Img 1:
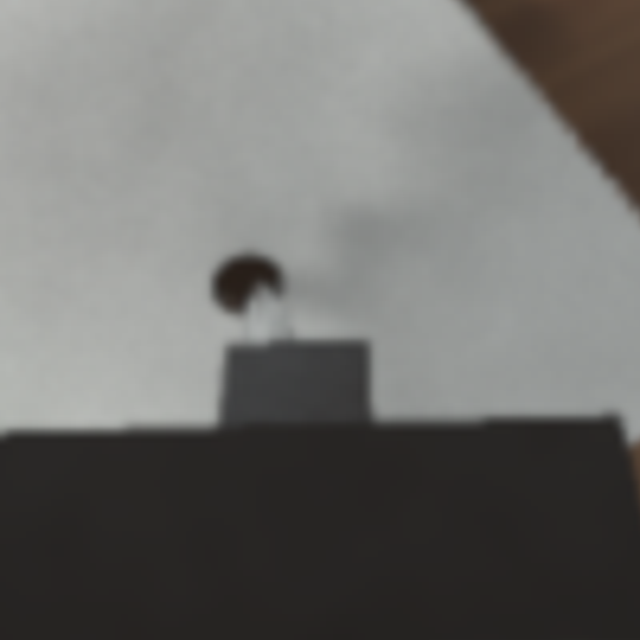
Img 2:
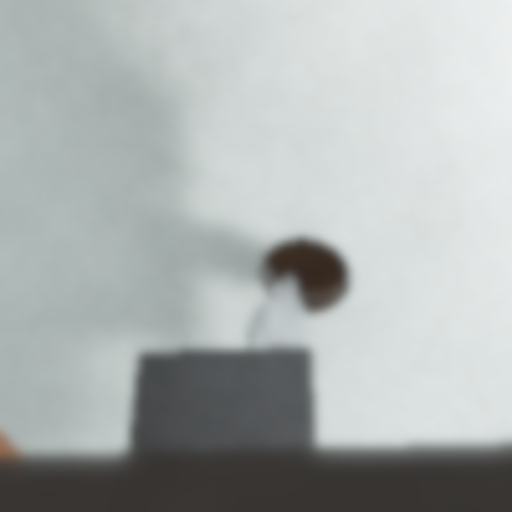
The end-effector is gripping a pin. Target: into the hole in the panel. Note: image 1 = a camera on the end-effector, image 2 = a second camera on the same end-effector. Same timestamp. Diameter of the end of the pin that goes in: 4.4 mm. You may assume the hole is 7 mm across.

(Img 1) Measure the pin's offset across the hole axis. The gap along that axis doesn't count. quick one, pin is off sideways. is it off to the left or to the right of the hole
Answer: to the right
